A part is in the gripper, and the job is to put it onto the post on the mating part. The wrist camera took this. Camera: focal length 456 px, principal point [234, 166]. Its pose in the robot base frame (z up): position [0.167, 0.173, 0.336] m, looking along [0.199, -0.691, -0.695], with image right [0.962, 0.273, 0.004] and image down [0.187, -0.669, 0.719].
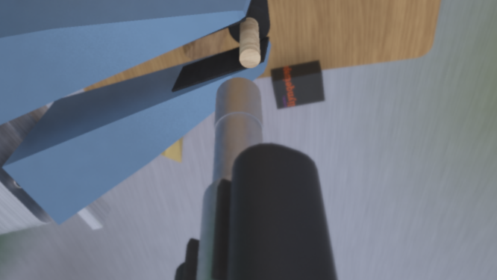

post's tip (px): [249, 58]
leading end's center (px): [238, 96]
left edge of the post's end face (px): [239, 58]
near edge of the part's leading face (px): [238, 76]
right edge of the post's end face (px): [260, 58]
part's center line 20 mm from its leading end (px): [238, 150]
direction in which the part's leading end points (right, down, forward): [0.00, -0.66, 0.75]
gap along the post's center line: 16 mm
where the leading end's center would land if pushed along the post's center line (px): [238, 63]
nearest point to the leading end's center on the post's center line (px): [250, 91]

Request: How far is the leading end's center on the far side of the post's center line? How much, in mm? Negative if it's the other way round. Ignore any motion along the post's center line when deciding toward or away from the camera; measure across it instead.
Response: 1

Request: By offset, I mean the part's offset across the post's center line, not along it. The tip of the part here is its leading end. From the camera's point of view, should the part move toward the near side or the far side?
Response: Toward the near side.

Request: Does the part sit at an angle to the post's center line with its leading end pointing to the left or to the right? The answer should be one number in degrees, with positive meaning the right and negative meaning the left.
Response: -1

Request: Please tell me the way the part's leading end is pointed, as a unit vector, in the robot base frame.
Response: [0.03, -0.08, -1.00]

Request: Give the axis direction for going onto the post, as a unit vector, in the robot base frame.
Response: [0.04, -0.09, -1.00]

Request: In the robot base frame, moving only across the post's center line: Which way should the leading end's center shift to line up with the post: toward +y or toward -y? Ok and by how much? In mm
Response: +y, 2 mm
